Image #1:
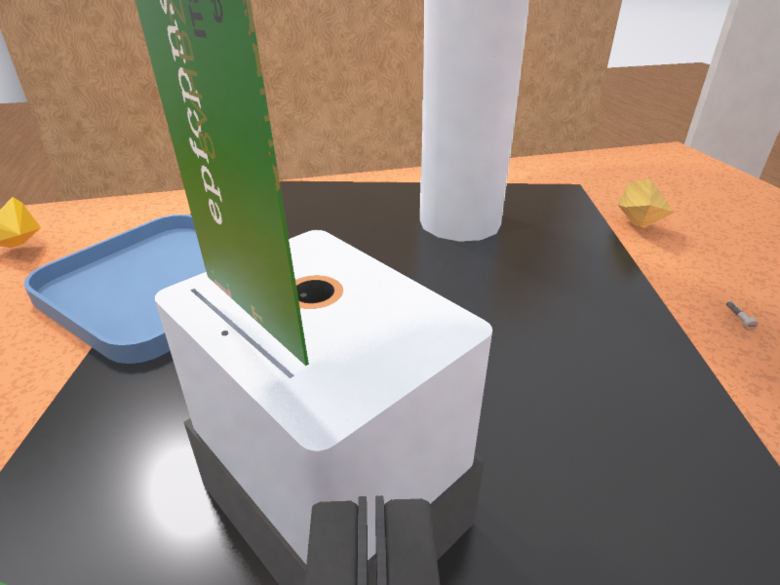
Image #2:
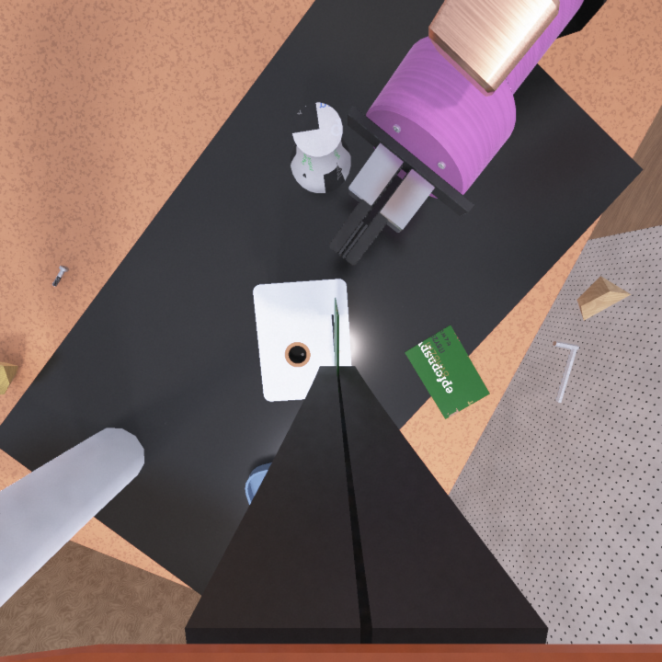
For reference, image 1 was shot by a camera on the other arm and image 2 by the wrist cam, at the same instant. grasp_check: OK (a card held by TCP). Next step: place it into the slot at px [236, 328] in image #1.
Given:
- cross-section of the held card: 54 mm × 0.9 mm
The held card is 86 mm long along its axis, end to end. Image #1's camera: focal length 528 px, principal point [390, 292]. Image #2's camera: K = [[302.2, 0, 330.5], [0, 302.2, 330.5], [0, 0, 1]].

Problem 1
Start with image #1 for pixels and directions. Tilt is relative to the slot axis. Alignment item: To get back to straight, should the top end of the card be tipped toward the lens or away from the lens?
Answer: The top end should be tipped 3° toward the lens.

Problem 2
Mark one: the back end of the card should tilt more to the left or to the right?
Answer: right

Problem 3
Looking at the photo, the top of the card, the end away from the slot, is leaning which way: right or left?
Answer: left

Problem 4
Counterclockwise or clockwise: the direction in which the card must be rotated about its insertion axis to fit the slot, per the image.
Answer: counterclockwise

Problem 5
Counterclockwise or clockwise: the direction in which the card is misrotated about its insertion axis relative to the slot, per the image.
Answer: clockwise

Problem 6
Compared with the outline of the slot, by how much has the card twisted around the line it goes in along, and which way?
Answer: Clockwise, 4°.

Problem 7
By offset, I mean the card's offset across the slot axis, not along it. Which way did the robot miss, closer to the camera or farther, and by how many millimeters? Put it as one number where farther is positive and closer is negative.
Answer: -12 mm

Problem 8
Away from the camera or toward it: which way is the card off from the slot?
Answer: toward

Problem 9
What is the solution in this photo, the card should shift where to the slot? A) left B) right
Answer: A

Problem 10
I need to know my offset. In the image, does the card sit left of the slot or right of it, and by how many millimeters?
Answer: Right of it, 4 mm

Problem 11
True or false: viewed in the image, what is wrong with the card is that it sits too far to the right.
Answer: True
